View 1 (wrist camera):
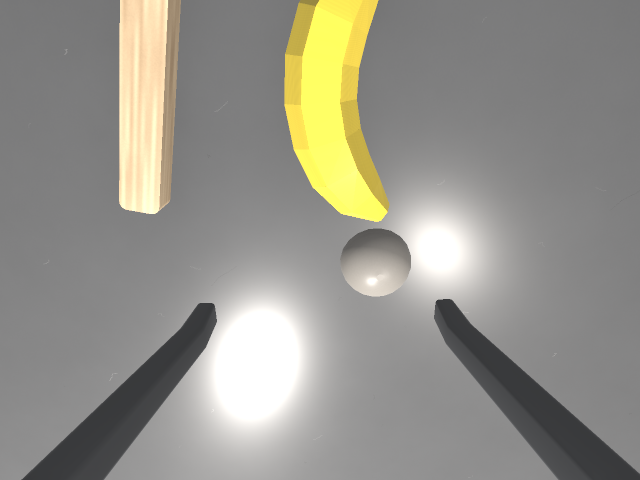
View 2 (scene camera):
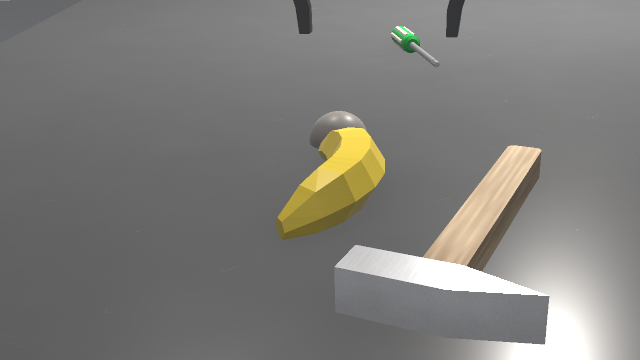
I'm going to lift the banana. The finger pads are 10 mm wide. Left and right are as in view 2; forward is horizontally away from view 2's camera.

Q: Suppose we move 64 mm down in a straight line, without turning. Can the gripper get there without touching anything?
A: Yes.
